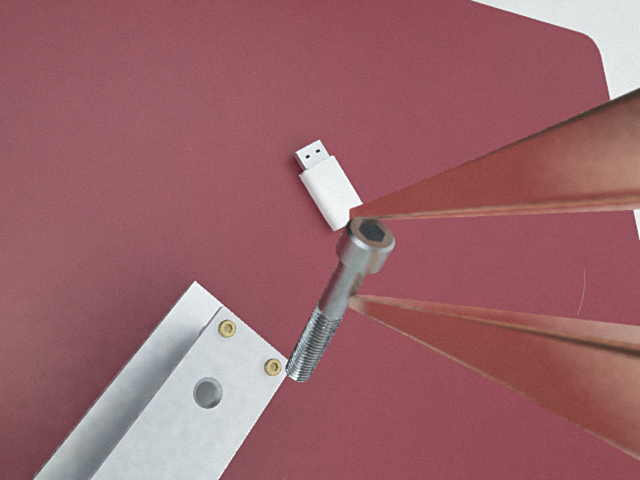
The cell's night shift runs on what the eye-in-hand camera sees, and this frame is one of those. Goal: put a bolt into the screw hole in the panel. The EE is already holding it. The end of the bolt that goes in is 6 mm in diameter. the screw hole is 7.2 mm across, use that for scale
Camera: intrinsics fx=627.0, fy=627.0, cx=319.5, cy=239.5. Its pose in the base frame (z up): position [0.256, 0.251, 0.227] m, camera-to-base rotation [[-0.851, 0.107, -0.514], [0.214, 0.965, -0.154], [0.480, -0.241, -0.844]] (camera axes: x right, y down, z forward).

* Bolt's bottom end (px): (297, 371)
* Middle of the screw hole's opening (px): (208, 392)
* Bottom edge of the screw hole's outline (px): (209, 404)
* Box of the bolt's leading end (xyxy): [285, 360, 310, 382]
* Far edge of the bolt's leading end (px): (309, 369)
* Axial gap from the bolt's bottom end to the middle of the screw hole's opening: 71.0 mm
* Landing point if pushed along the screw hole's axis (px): (195, 385)
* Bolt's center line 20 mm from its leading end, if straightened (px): (345, 364)
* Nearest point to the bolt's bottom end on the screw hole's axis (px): (314, 381)

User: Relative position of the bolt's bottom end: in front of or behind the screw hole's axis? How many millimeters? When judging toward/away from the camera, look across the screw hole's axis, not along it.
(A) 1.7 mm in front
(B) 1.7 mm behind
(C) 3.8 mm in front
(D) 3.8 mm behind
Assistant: C

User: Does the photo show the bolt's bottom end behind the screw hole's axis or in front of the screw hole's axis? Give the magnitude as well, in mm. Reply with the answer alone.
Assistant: In front, 3.8 mm

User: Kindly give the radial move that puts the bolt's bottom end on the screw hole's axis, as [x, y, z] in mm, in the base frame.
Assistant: [-3.5, 3.0, 0.0]

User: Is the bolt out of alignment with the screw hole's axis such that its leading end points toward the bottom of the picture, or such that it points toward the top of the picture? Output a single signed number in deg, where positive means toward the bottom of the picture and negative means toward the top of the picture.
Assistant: 31

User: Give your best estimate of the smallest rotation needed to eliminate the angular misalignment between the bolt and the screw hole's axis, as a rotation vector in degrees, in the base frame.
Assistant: [-31, 2, 0]

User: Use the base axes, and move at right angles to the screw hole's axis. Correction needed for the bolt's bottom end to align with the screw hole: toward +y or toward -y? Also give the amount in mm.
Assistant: +y, 3.0 mm

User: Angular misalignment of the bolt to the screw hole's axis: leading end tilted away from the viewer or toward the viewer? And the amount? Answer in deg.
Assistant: Away, 1 degree

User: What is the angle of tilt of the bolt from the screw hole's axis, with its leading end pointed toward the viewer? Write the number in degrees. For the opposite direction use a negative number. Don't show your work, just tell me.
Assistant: -1
